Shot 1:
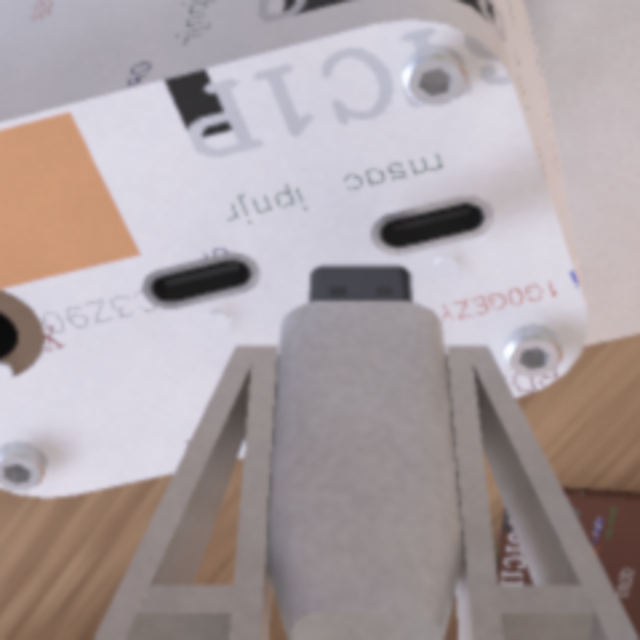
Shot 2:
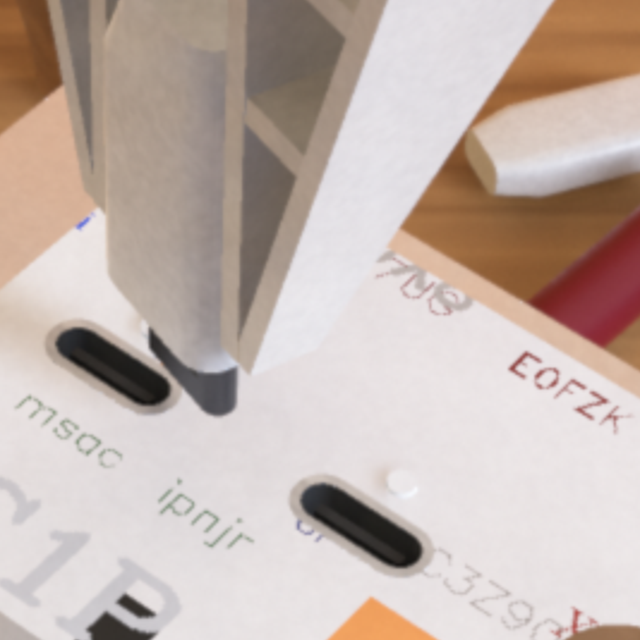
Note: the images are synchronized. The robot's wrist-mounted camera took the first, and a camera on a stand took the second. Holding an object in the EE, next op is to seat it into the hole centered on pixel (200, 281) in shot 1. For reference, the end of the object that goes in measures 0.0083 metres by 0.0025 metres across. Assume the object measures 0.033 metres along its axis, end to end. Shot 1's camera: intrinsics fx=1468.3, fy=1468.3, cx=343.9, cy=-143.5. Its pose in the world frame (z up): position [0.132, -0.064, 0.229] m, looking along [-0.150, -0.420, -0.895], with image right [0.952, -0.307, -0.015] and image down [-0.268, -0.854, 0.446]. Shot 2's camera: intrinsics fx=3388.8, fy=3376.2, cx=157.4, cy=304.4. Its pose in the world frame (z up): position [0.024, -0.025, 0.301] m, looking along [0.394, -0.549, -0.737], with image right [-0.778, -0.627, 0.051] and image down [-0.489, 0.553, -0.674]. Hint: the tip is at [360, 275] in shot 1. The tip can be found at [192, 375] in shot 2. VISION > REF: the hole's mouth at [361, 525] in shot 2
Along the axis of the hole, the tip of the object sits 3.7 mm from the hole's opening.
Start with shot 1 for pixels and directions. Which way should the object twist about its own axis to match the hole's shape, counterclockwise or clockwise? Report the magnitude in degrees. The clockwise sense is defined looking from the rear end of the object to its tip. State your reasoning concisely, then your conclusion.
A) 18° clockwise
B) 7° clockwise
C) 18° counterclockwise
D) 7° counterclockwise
Across its tip, its midline runs from [309, 275] to [411, 275]
Matched to the hole, that would run from [312, 288] to [408, 263]
So it's rolled about 18° clockwise
Final answer: C
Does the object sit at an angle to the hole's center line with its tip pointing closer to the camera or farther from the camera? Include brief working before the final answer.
Tip at [360, 275]
30 mm back along its center line: [365, 597]
If it were straight, that would be at [357, 612]
The difference has a component of 15.0 px closer to the camera
At about 10.74 px/mm, that's 15.0 / 10.74 = 1.4 mm
Its rear end leans asin(1.4 / 30) = 3° that way, so its tip points farther from the camera
Final answer: Farther
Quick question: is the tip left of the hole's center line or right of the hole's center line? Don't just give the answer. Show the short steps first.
Tip at [360, 275], hole at [200, 281]
Gap along the axis ≈ 3.7 mm
Pushed straight in, it lands at [360, 244]
Its miss has a component of 156.4 px right
Scale that way ≈ 11.94 px/mm
Offset = 156.4 / 11.94 = 13.1 mm
Final answer: Right
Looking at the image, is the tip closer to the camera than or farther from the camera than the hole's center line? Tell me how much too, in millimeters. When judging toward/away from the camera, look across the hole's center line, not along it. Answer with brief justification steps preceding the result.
Shot 1: tip at [360, 275], hole at [200, 281]
Shot 2: tip at [192, 375], hole at [361, 525]
Let g be the gap along the axis, d the offset away from shot 1's camera, and s the offset to the right in shot 1
s ≈ 13.1 mm
In shot 1 it looks -2.0 mm out along the axis: 0.68 g + 0.73 d - 0.05 s = -2.0
In shot 2 it looks -12.1 mm across the axis (right is positive): 0.79 d - 0.61 s = -12.1
Solving: g = 3.6 mm, d = -5.2 mm
Final answer: 5.2 mm closer
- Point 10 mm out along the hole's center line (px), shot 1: [187, 370]
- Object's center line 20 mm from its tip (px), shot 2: [196, 158]
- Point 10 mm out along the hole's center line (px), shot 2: [376, 423]
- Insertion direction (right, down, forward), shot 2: [-0.05, 0.67, 0.74]
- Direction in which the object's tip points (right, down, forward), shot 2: [0.00, 0.67, 0.75]
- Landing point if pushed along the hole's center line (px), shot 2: [188, 412]
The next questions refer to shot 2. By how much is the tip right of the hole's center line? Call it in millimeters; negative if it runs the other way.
-11.8
